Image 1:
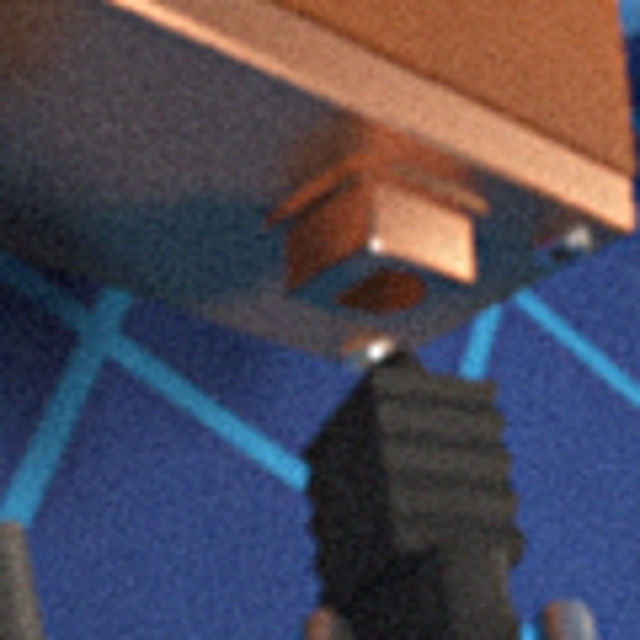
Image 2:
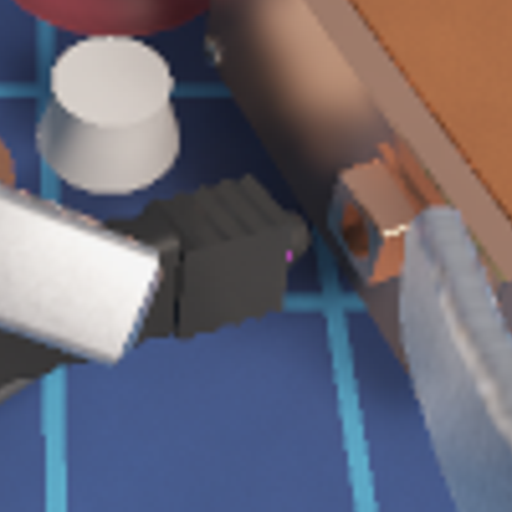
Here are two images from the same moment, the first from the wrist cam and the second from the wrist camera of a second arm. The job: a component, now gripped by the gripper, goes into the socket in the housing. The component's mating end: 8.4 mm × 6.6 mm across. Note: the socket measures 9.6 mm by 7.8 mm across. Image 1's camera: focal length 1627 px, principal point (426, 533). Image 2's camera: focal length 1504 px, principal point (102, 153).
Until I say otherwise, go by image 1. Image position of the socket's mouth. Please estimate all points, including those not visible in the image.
(379, 291)
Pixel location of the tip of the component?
(388, 363)
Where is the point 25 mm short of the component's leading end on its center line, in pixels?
(422, 604)
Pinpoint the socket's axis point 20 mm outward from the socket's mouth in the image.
(386, 478)
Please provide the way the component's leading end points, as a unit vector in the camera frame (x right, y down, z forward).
[-0.13, -0.90, 0.41]
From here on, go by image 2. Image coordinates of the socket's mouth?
(352, 229)
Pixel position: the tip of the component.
(299, 232)
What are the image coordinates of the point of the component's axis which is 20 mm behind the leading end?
(184, 266)
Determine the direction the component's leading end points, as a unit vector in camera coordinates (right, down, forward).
[0.90, -0.23, 0.37]
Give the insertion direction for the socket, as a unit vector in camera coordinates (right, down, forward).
[0.92, -0.29, 0.27]
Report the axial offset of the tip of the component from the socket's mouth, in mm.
9 mm
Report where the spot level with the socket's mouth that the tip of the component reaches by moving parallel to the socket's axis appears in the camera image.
(351, 214)
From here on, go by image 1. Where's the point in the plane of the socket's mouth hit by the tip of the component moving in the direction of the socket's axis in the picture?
(385, 278)
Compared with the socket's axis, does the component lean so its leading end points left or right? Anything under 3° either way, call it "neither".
left
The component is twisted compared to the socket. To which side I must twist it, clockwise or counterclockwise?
Clockwise
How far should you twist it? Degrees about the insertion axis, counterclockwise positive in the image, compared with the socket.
-15
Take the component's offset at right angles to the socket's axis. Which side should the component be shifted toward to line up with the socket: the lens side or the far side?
the far side
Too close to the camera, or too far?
Too close.
